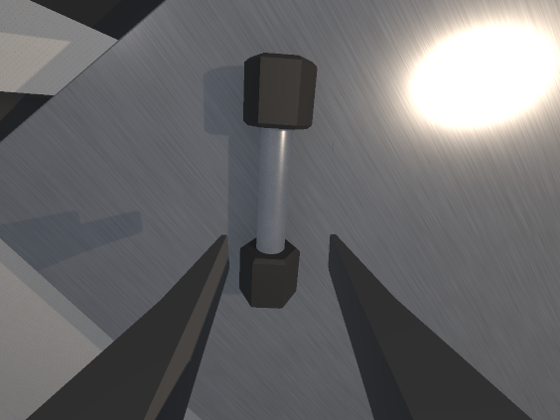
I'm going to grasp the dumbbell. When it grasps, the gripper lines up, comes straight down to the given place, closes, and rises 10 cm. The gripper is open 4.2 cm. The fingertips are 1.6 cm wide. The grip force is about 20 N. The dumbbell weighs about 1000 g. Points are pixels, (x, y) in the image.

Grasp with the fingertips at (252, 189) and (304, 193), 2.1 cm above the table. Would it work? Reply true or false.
true
